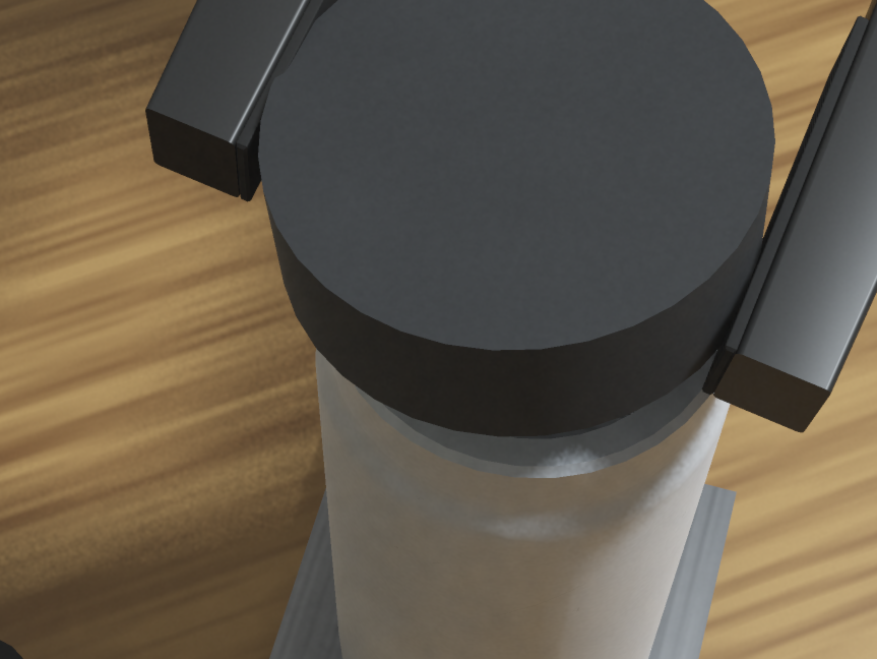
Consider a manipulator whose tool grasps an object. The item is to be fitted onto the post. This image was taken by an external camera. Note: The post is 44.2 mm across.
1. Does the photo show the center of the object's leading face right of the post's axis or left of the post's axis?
left

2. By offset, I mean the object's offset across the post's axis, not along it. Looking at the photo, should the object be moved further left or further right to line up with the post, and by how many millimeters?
Further right, 2.0 mm

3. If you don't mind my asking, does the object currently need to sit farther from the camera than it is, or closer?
farther

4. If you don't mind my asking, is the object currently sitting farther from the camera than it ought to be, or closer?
closer

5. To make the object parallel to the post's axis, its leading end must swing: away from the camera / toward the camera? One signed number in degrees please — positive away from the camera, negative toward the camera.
4

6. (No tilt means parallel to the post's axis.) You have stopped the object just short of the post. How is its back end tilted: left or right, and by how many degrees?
Left, 5°

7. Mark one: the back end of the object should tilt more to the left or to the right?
right
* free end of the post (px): [532, 284]
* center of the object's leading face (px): [518, 228]
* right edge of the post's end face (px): [731, 304]
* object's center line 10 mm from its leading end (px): [515, 168]
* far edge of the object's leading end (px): [539, 43]
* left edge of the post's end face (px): [334, 264]
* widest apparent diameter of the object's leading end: 481 px
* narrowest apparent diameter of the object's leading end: 392 px
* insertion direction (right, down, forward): [0.00, 0.47, 0.88]
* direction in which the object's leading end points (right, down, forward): [0.07, 0.53, 0.84]
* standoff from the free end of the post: 12.9 mm
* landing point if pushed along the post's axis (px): [512, 290]
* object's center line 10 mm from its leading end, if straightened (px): [523, 174]
